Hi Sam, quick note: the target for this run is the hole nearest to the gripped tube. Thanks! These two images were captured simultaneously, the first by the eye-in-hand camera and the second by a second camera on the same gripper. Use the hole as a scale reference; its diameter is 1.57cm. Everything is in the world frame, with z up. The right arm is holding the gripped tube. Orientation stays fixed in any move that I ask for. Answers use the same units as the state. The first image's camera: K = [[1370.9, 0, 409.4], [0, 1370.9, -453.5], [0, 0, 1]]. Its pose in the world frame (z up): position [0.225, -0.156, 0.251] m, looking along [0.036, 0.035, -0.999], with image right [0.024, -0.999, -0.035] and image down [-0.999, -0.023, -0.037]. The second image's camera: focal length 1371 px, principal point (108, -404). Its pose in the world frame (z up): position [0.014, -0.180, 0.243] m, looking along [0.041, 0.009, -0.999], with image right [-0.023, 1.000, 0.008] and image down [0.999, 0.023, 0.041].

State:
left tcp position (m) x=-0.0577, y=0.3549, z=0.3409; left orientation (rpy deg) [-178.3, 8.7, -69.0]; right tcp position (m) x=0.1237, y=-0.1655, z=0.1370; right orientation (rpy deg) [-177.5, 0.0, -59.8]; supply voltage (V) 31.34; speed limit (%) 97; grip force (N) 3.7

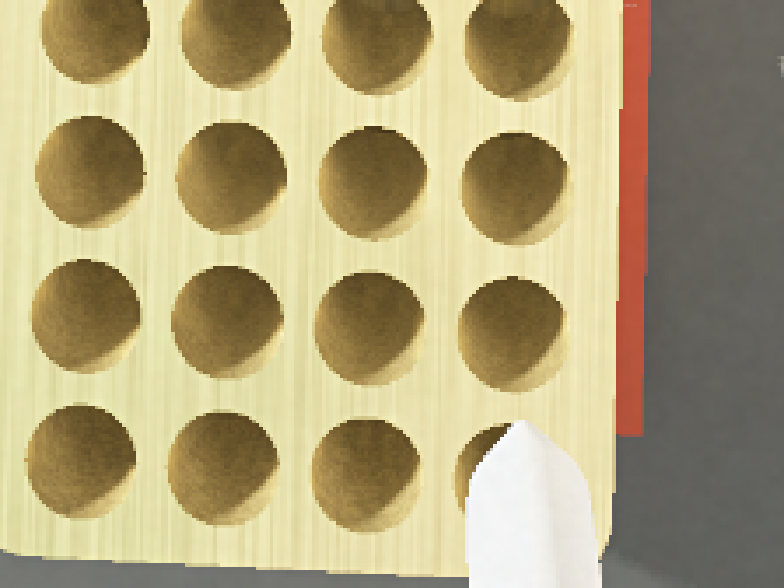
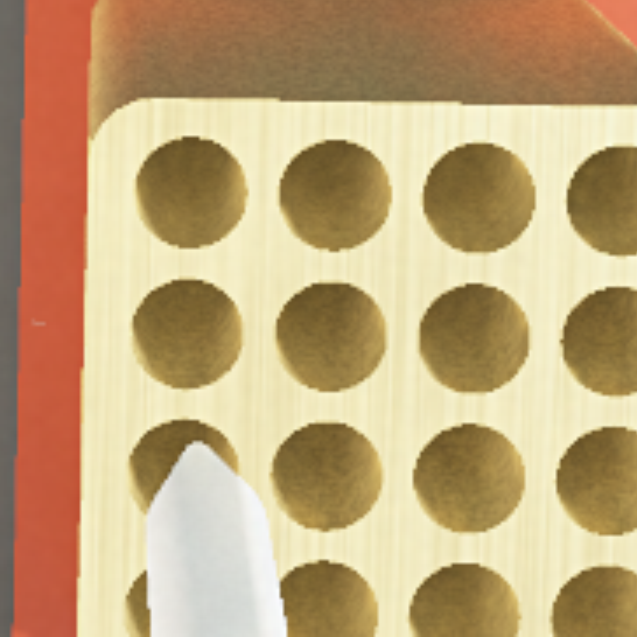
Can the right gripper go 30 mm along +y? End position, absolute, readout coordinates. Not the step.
x=0.1237, y=-0.1355, z=0.1370

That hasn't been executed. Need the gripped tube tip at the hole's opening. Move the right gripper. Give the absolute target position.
x=0.1228, y=-0.1652, z=0.1130
